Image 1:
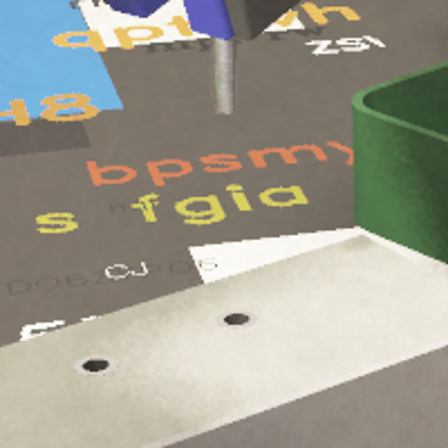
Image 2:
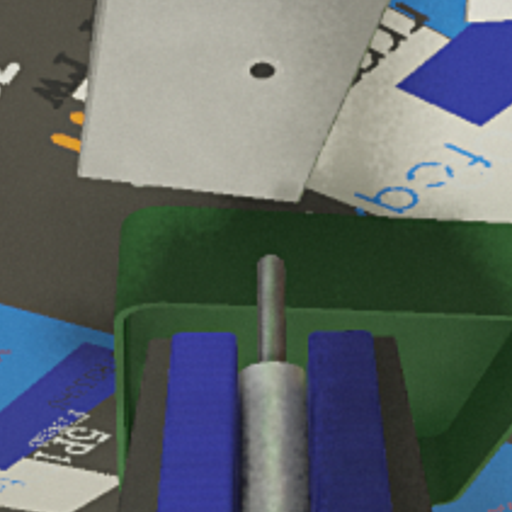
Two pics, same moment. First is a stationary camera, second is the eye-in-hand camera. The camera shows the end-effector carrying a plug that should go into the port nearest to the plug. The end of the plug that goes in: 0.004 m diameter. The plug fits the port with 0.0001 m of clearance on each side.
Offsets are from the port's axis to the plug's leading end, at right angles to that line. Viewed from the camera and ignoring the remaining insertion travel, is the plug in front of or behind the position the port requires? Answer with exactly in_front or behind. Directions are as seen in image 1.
behind
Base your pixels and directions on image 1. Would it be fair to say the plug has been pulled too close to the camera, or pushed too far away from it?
pushed
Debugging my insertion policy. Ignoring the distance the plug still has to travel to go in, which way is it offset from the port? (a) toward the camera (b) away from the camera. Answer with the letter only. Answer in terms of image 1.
b
